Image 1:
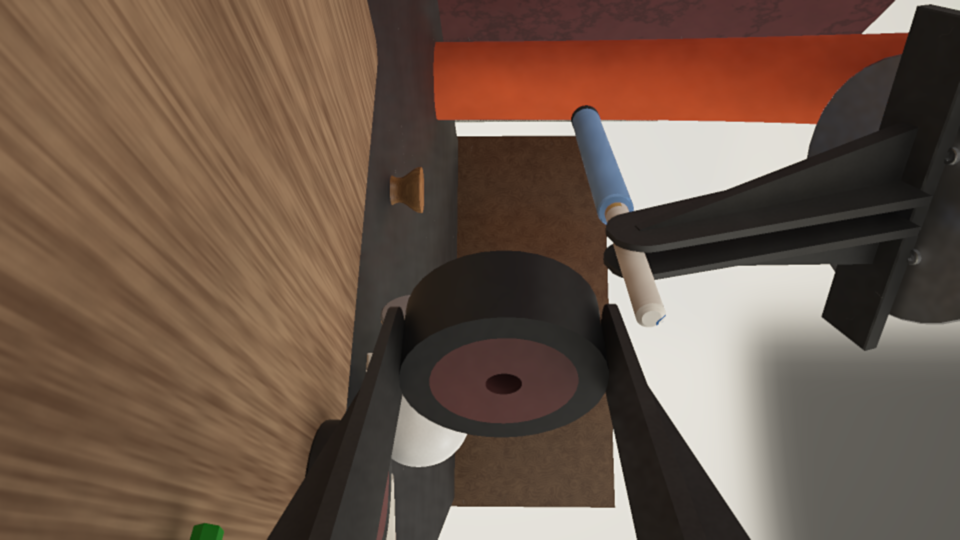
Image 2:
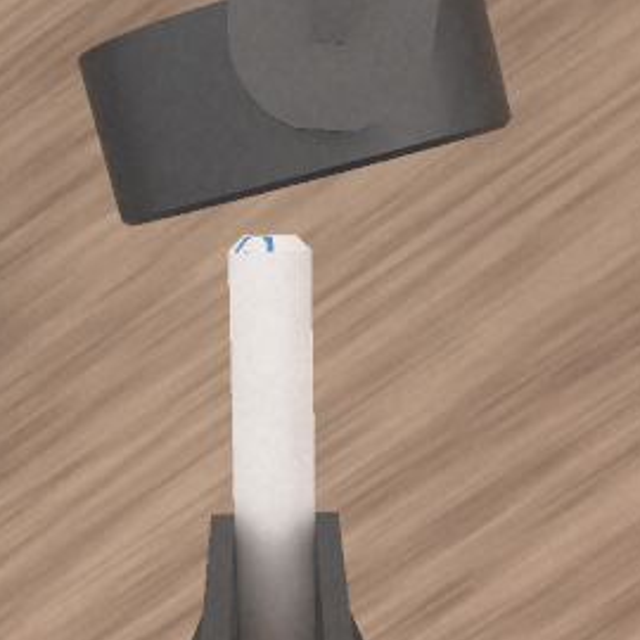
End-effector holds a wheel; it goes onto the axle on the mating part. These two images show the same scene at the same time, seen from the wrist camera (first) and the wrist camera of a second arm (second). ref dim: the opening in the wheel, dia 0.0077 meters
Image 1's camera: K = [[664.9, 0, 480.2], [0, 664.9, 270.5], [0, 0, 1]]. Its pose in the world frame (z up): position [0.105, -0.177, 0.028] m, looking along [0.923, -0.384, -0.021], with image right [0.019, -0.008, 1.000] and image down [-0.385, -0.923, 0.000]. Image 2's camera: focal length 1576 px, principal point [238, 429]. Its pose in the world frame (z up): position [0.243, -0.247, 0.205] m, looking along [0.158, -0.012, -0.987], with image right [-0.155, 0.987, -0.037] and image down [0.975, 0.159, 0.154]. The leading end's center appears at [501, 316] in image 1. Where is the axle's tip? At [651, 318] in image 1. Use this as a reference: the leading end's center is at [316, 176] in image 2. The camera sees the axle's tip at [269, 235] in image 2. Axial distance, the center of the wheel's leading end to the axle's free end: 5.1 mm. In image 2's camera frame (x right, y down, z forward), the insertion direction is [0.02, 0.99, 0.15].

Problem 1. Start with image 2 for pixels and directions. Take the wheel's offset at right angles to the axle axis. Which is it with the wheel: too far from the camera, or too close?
Too far from the camera, 35.8 mm.
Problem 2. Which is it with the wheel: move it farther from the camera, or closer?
Move it closer to the camera, 35.8 mm.
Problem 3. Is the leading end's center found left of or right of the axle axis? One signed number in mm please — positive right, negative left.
4.6
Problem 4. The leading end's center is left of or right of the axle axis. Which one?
Right
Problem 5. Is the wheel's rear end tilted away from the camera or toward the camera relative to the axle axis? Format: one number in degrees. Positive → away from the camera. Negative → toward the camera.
-1
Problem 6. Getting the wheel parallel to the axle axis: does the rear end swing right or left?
Right
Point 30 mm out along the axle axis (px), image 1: [681, 408]
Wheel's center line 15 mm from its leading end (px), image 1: [503, 370]
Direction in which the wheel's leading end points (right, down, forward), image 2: [0.25, 0.95, 0.15]
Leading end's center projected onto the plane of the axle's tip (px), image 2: [316, 223]
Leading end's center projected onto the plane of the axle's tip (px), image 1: [501, 303]
